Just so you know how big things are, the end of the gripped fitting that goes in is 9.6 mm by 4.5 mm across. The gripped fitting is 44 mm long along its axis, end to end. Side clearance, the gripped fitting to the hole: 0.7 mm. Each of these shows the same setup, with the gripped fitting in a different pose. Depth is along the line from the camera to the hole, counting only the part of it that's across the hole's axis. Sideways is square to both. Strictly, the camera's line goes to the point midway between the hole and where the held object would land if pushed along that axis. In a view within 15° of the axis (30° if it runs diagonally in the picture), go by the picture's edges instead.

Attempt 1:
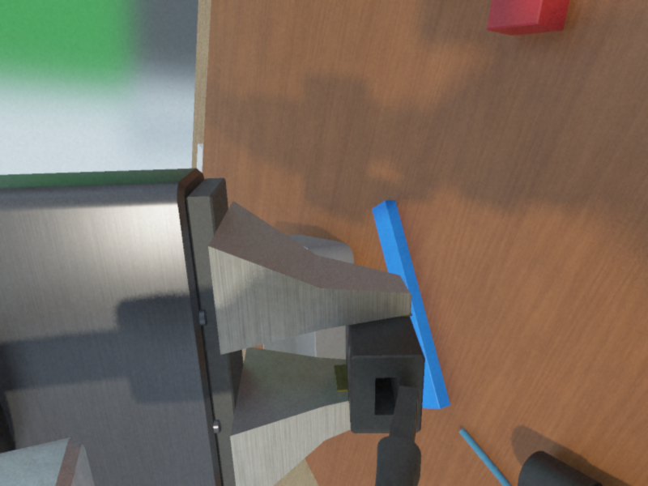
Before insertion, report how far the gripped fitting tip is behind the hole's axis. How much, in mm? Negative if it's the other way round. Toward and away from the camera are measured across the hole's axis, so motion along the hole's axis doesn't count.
1.2
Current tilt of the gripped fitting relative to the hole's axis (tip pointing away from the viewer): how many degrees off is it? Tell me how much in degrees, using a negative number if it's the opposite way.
6
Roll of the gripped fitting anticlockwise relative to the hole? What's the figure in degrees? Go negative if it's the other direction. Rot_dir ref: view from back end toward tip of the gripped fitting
0
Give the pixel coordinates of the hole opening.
(386, 396)
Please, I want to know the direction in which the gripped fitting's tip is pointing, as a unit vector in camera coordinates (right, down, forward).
[0.28, -0.28, 0.92]

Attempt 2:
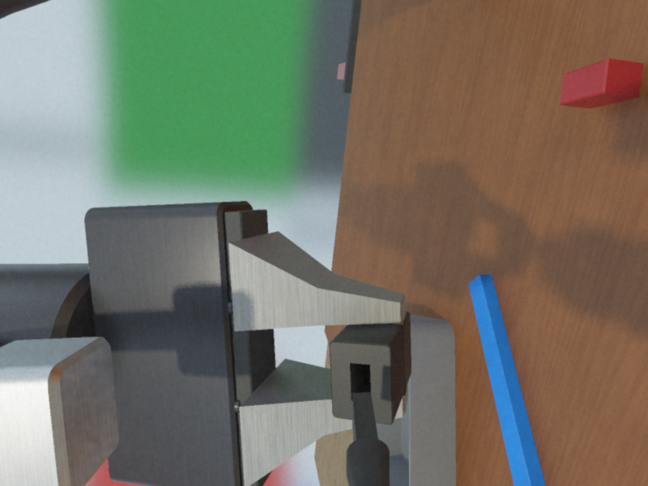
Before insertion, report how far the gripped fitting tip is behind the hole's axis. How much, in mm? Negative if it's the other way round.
-2.0
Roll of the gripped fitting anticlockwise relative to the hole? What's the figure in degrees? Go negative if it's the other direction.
-2
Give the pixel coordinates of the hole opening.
(360, 382)
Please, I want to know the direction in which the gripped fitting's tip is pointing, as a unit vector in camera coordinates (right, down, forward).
[0.01, -0.22, 0.98]

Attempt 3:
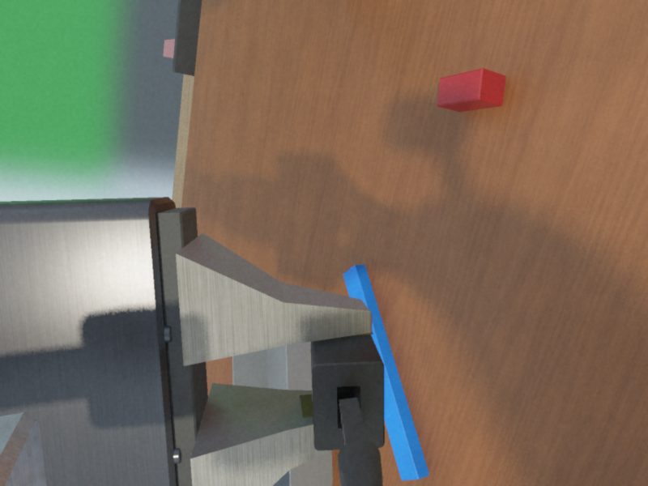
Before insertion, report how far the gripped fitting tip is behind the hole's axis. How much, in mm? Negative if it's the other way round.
1.5
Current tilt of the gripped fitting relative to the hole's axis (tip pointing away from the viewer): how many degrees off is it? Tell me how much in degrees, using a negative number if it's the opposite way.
-2
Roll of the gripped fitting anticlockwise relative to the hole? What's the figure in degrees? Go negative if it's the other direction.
5
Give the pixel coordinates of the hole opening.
(349, 407)
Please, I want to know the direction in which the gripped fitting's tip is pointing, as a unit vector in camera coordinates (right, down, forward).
[-0.05, -0.18, 0.98]

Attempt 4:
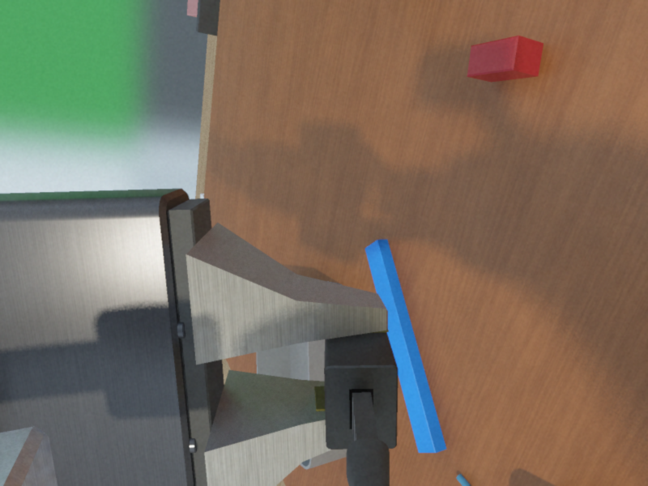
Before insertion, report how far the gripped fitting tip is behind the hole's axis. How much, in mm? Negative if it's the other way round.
0.0
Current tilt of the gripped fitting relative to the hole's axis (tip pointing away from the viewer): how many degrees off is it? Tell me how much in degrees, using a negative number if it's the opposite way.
0
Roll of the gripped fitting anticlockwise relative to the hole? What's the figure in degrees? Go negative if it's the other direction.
0
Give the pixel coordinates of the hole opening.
(361, 409)
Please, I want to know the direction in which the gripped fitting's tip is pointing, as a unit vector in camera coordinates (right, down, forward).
[0.01, -0.22, 0.98]
